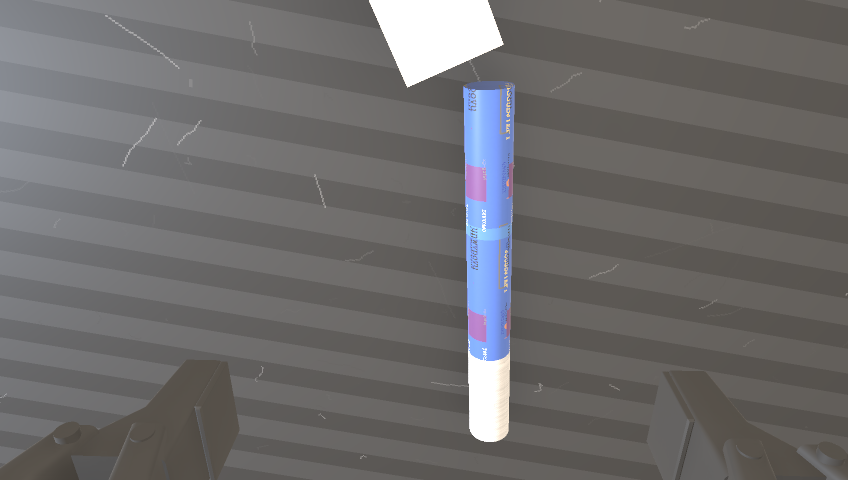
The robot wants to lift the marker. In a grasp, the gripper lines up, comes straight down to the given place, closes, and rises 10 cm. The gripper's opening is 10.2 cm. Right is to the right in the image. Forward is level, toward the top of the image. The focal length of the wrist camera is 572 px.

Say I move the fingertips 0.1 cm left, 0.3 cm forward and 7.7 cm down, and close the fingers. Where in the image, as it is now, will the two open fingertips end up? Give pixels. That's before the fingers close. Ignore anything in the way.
(302, 248) and (583, 252)

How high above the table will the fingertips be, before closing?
0.5 cm

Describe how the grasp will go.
It's held firmly, and lifts cleanly.

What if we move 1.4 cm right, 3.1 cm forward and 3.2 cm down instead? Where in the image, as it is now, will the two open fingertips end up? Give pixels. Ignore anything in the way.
(309, 229) and (689, 235)
